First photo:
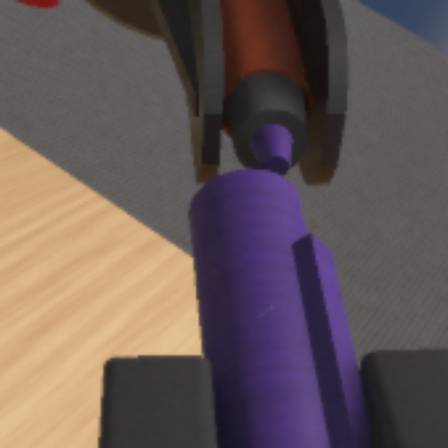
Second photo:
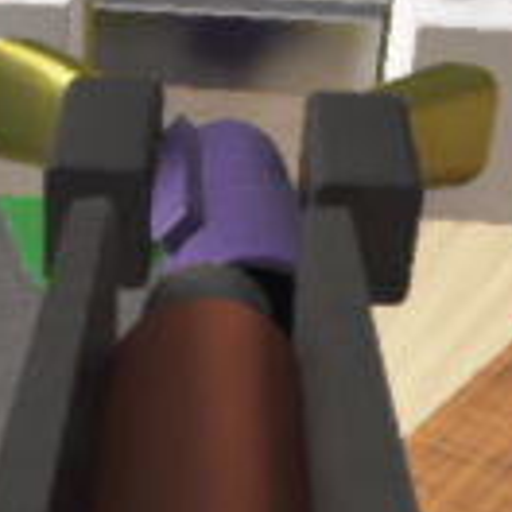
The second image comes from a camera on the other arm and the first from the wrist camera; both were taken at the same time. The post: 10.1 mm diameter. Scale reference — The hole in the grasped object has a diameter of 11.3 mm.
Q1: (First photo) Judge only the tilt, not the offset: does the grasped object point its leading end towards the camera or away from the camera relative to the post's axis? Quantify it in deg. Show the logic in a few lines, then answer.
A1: Leading end at [244, 208]
30 mm back along its center line: [276, 425]
If it were straight, that would be at [271, 395]
The difference has a component of 33.5 px away from the camera
At about 6.82 px/mm, that's 33.5 / 6.82 = 4.9 mm
Its back end leans asin(4.9 / 30) = 9° that way, so its leading end points towards the camera
Final answer: Towards, 9°

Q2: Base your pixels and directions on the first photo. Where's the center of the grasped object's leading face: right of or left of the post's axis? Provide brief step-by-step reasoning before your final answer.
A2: Leading end at [244, 208], post at [276, 167]
Gap along the axis ≈ 1.4 mm
Pushed straight on, it lands at [243, 201]
Its miss has a component of 38.7 px left
Scale that way ≈ 8.5 px/mm
Offset = 38.7 / 8.5 = 4.6 mm
Final answer: Left

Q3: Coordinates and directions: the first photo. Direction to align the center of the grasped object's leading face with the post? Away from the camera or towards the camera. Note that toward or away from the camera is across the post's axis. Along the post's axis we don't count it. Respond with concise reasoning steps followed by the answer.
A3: The first photo: leading end at [244, 208], post at [276, 167]
The second photo: leading end at [252, 338], post at [207, 287]
Let g be the gap along the axis, d the offset away from the first photo's camera, and s the offset to the right in the first photo
s ≈ -4.5 mm
In the first photo it looks 3.9 mm out along the axis: 0.56 g + 0.83 d + 0.03 s = 3.9
In the second photo it looks -3.7 mm out along the axis: 0.44 g - 0.87 d + 0.2 s = -3.7
Solving: g = 1.4 mm, d = 3.9 mm
Final answer: Towards

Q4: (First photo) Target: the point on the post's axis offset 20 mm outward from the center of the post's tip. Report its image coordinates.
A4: [298, 278]

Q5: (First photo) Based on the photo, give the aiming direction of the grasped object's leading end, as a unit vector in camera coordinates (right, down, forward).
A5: [-0.06, -0.78, 0.62]

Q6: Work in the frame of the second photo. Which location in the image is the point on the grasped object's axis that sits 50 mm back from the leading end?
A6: [227, 185]

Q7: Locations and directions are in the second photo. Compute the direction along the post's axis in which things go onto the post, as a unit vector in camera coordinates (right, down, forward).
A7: [-0.06, 0.45, -0.89]

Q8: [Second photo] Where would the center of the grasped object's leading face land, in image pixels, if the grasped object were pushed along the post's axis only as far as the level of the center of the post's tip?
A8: [253, 347]

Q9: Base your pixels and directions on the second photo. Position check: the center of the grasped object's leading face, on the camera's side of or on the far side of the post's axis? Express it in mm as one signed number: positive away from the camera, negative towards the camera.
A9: 5.0

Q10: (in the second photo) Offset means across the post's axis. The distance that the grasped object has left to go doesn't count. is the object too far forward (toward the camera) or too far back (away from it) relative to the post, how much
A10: too far back, 5.0 mm
